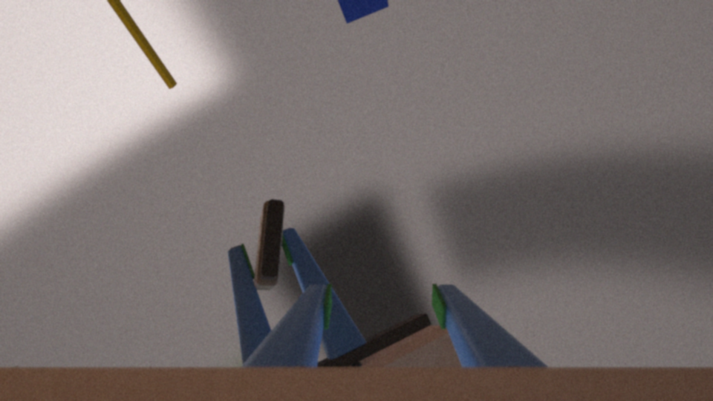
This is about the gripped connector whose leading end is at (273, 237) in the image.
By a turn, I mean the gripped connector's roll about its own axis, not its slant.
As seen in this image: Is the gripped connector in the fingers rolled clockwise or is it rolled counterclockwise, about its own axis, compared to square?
Clockwise

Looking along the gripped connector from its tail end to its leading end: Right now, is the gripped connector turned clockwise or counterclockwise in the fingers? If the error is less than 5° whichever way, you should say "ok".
Counterclockwise
